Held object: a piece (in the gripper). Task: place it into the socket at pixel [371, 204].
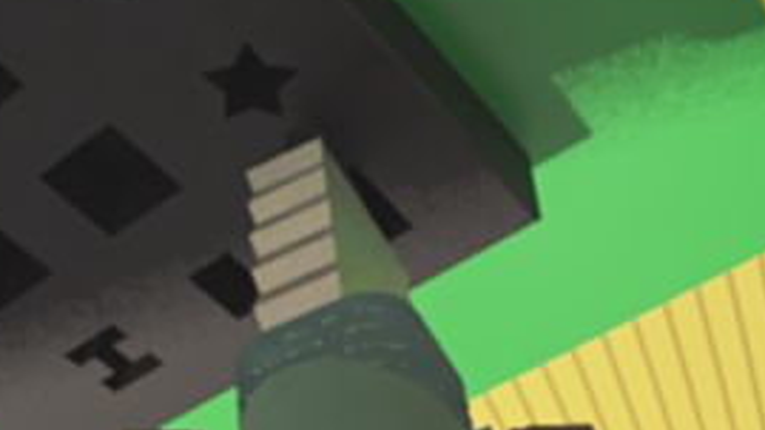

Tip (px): (322,161)
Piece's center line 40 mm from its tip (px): (356,403)
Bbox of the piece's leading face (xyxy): [285, 118, 358, 201]
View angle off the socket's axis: 40.2°
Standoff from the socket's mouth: 2 mm
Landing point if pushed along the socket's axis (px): (322,149)
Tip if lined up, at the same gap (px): (372,216)
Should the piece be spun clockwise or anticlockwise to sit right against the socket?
anticlockwise
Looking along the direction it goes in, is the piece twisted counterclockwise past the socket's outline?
No.
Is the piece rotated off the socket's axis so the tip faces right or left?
Left
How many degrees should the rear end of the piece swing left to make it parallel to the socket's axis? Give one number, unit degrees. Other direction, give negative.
5.1
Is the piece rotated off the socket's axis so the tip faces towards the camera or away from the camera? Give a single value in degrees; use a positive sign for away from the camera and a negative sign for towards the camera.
1.9
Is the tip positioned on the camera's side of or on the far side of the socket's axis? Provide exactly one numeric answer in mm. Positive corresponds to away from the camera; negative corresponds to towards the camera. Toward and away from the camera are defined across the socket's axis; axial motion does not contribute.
-9
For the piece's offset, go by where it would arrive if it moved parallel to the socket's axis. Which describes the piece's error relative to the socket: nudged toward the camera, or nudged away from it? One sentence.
It's nudged toward the camera.
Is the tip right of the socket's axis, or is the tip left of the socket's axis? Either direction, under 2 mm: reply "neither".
Left
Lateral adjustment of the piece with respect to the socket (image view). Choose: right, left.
Right
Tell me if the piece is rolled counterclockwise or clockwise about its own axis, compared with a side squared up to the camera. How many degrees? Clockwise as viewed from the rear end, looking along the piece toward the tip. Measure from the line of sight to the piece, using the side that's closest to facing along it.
Counterclockwise, 20.9°
